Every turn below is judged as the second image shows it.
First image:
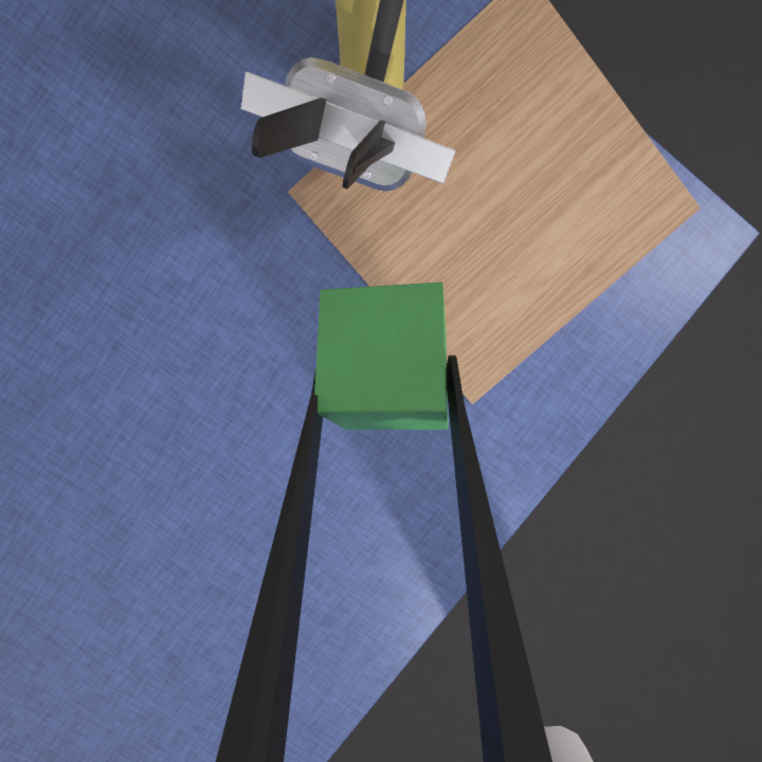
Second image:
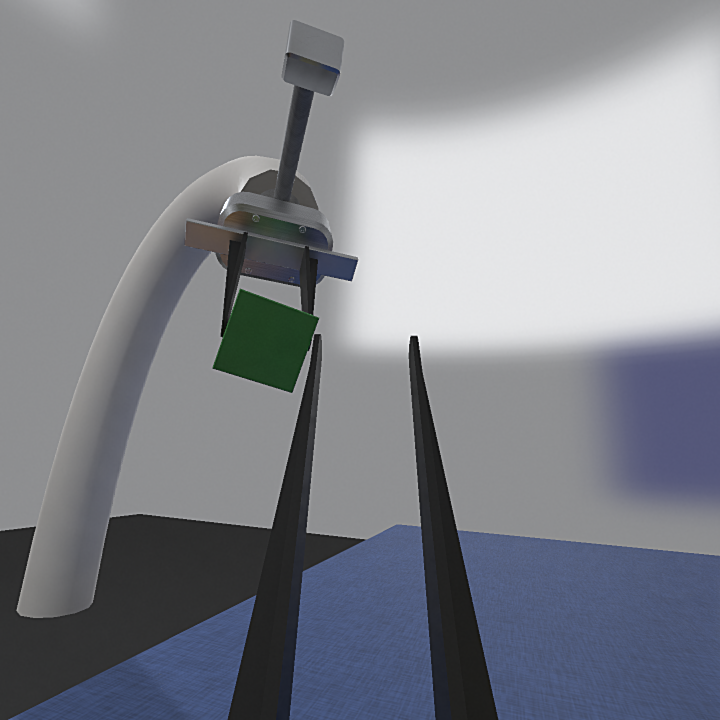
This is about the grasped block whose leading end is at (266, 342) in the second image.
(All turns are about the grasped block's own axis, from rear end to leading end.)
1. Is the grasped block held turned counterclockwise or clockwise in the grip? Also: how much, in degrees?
10° clockwise

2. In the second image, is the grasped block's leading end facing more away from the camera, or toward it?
Toward

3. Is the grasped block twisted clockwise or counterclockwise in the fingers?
Clockwise
